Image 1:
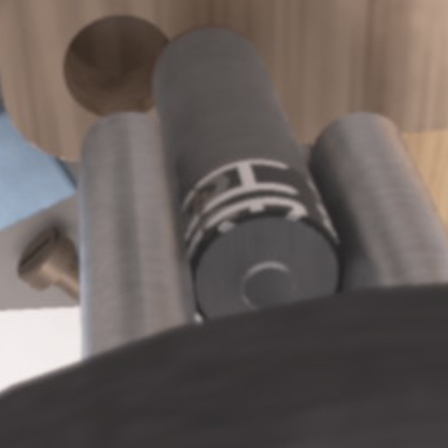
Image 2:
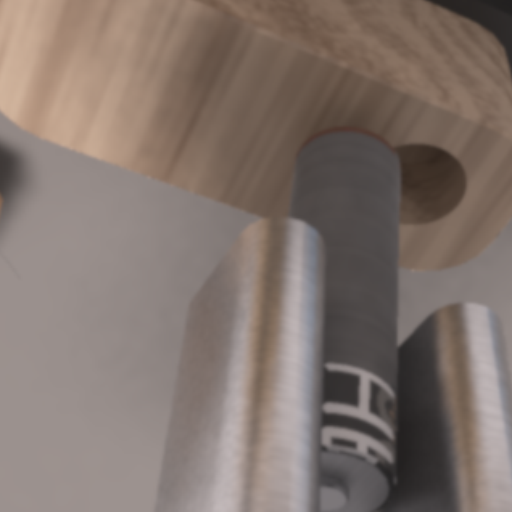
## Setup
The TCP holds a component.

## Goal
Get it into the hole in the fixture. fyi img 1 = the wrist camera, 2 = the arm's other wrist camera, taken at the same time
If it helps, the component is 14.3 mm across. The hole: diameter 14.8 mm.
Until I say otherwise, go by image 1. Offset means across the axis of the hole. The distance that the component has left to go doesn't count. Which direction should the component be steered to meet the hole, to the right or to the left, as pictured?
It should be steered to the left.
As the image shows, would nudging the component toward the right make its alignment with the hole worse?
Yes
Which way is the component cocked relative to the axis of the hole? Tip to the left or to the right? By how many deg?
left, 1 deg
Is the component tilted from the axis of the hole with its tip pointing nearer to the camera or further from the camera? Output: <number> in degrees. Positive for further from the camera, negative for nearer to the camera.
+4
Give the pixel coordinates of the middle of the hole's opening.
(119, 68)
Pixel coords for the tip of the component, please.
(207, 77)
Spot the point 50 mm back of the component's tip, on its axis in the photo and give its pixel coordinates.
(266, 280)
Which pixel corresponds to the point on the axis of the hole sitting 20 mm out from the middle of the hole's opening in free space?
(125, 143)
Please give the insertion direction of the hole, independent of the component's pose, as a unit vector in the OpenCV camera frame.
[0.00, -0.59, 0.80]
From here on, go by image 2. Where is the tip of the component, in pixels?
(347, 165)
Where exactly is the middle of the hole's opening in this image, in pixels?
(414, 185)
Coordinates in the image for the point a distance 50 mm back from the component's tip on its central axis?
(325, 487)
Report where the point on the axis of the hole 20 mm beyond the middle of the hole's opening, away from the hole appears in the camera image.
(422, 283)
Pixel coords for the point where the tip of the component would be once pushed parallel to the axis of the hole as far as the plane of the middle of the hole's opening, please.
(347, 152)
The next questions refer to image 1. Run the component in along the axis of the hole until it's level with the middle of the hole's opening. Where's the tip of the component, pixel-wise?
(205, 68)
